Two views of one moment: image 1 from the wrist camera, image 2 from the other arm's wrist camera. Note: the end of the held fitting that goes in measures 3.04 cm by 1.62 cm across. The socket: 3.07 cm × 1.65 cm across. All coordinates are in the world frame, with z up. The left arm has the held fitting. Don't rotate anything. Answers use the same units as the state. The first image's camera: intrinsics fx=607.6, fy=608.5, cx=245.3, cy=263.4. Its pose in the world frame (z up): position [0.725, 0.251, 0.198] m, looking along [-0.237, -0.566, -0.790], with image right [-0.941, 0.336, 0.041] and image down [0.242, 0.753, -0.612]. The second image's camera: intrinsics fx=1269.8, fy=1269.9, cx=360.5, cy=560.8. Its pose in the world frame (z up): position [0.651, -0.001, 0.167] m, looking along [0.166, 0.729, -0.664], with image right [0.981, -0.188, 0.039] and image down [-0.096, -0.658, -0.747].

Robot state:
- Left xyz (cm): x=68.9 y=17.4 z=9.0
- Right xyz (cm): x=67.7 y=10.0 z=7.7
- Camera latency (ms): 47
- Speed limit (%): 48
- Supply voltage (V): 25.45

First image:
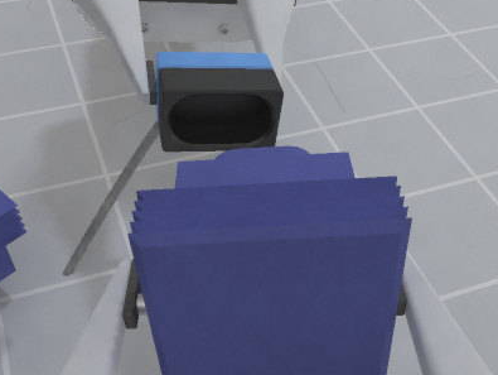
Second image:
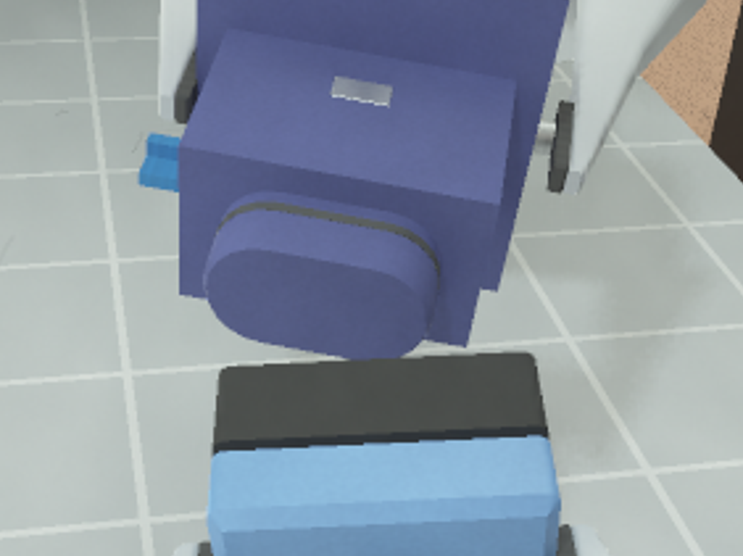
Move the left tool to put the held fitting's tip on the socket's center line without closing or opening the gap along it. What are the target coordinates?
x=69.6 y=17.3 z=9.1
